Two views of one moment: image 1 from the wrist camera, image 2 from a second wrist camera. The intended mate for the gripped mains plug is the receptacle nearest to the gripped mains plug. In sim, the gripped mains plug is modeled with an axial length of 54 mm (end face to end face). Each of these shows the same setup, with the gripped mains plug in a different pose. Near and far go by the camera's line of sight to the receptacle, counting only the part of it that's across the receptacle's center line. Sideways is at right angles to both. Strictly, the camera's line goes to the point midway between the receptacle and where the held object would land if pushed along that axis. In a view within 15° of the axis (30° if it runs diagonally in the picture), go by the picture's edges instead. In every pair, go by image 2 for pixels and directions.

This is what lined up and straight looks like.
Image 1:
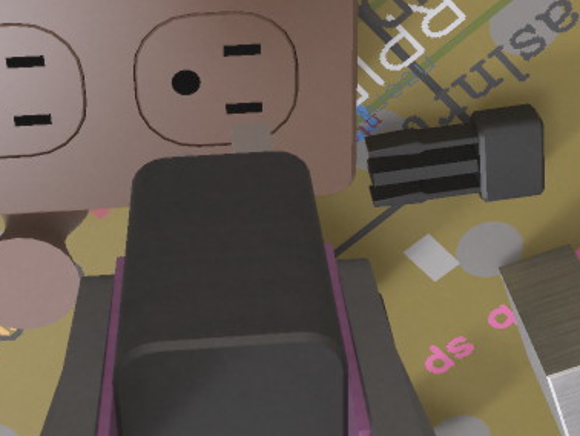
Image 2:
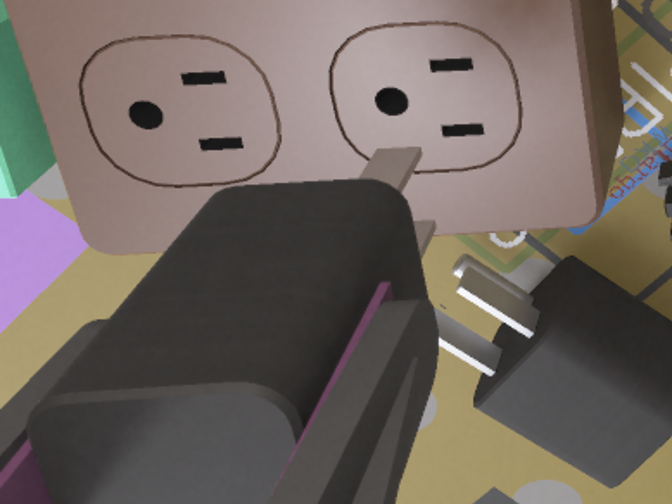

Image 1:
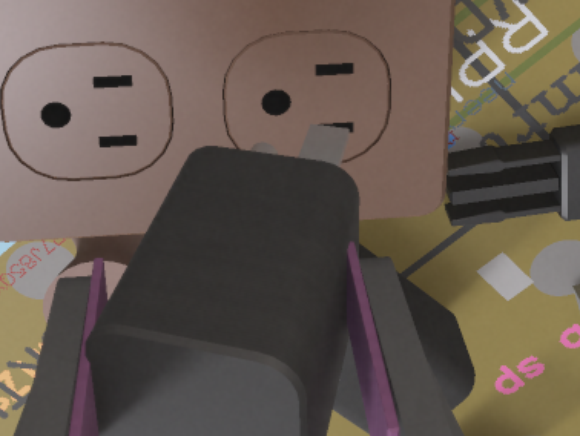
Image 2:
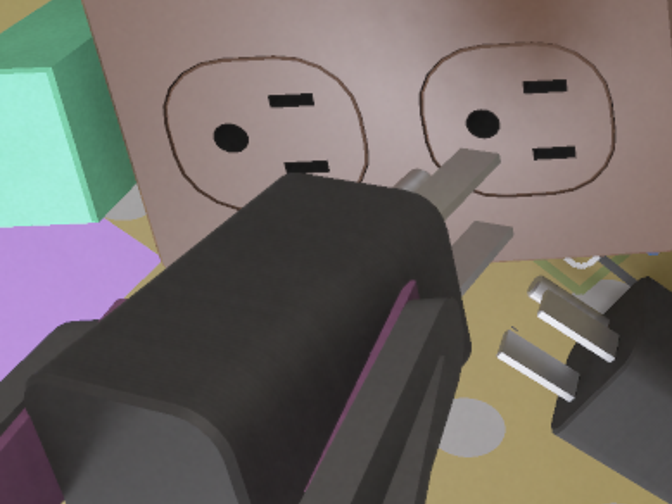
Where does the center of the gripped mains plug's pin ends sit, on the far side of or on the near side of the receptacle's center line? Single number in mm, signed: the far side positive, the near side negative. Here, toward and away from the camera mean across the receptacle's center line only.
0
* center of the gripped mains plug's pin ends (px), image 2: [458, 185]

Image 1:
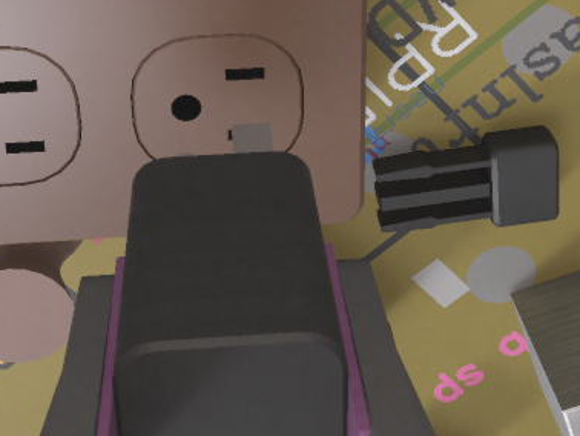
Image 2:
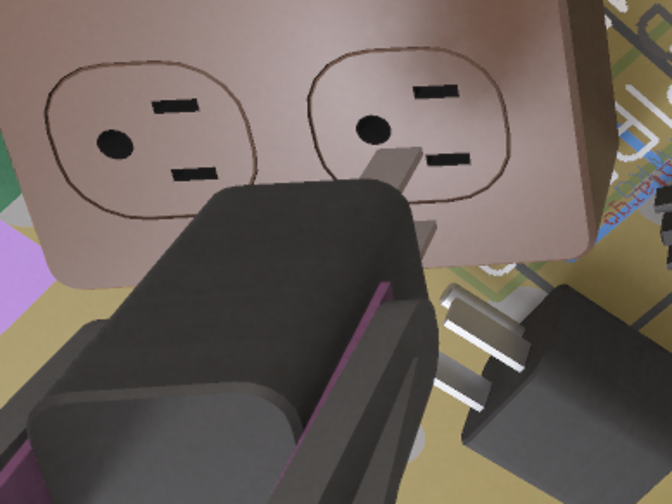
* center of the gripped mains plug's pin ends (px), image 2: [373, 189]

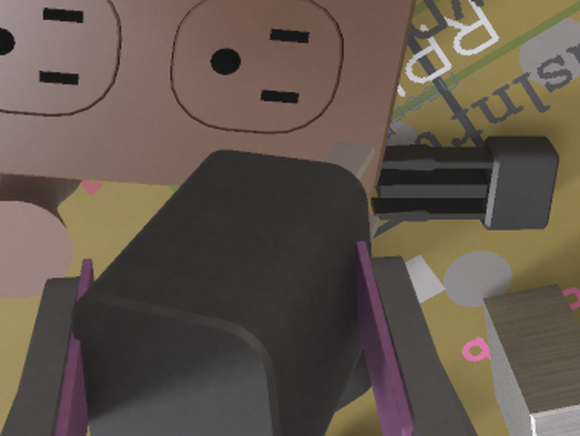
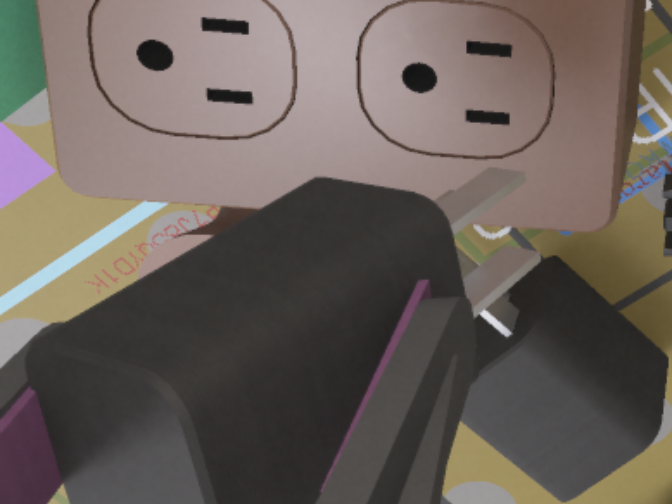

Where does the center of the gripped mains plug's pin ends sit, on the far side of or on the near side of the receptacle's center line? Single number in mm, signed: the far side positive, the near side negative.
2
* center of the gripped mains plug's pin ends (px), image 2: [489, 207]

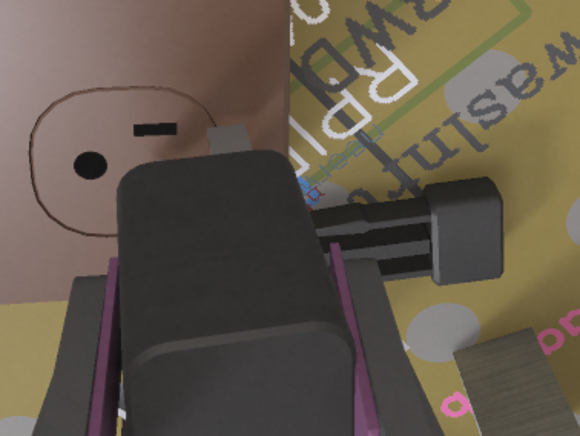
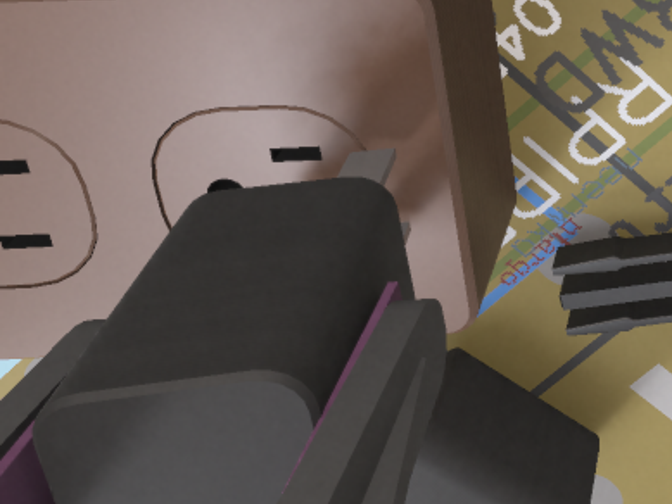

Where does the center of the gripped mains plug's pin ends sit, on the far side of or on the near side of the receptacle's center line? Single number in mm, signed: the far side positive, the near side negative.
-7
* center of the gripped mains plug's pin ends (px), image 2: [345, 194]

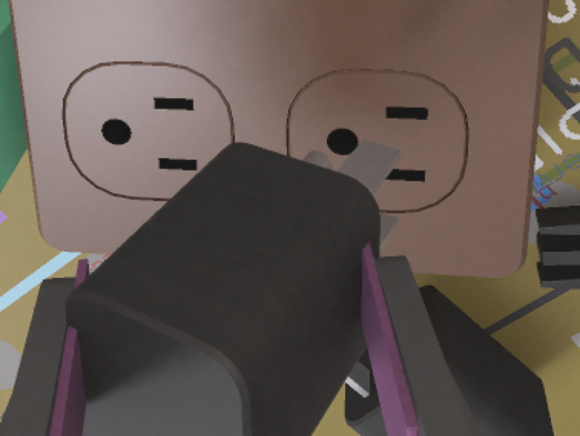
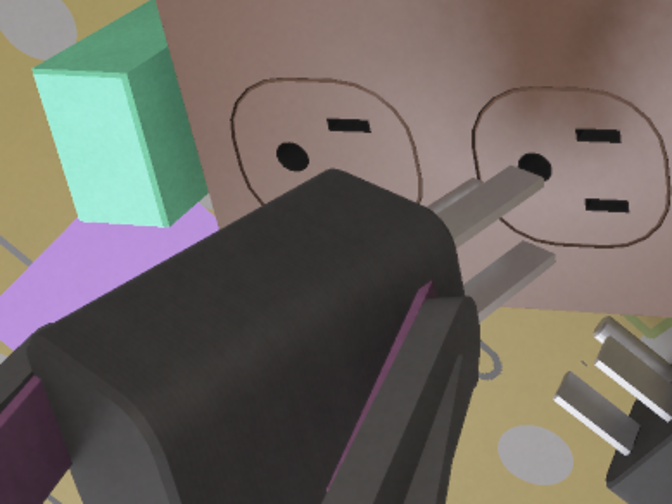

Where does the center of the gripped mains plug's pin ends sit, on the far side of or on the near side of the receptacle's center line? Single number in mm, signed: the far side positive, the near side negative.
-1
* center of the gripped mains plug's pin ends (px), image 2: [509, 202]
